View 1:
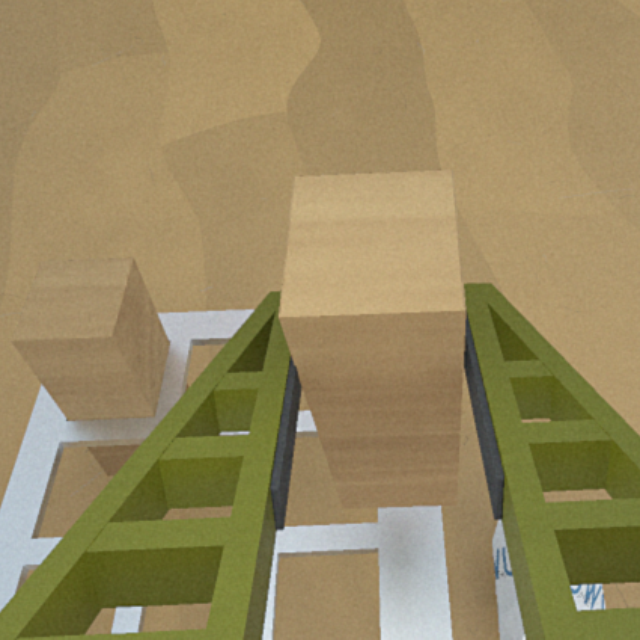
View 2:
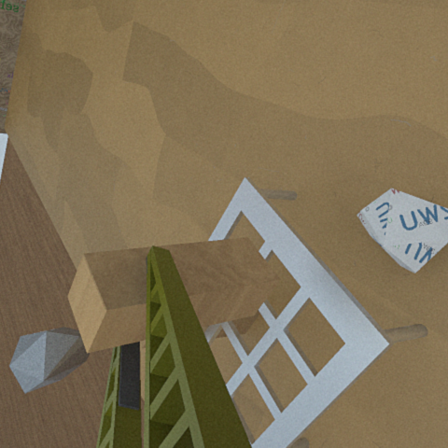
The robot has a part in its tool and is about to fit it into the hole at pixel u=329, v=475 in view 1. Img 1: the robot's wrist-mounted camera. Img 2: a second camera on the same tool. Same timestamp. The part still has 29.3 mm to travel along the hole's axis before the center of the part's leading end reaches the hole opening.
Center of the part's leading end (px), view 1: (399, 450)
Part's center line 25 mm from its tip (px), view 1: (392, 396)
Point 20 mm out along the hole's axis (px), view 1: (322, 437)
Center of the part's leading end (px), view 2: (251, 275)
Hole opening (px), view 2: (273, 284)
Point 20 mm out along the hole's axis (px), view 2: (240, 286)
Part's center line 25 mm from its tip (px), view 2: (201, 283)
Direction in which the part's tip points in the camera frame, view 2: [0.86, 0.01, 0.51]
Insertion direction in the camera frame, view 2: [0.87, 0.08, 0.49]
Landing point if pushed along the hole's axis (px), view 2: (302, 272)
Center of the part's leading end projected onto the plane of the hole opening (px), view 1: (399, 506)

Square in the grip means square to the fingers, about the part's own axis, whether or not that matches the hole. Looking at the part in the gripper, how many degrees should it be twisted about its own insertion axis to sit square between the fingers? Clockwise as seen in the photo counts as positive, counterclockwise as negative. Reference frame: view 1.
-2°

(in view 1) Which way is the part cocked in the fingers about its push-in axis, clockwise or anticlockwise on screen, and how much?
clockwise, 2°

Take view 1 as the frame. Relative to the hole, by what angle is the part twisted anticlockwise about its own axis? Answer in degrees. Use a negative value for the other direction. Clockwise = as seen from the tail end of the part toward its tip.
-2

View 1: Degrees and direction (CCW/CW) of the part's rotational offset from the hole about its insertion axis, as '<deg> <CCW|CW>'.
2 CW

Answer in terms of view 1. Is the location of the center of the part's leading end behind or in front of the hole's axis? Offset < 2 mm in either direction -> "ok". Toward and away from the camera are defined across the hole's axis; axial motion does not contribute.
In front

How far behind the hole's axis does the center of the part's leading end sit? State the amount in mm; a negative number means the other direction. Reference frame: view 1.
-9.1

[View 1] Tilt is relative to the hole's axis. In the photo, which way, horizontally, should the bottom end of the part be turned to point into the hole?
Left

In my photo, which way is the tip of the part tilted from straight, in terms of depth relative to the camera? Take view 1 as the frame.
Away from the camera

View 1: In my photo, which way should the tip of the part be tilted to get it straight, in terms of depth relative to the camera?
Toward the camera
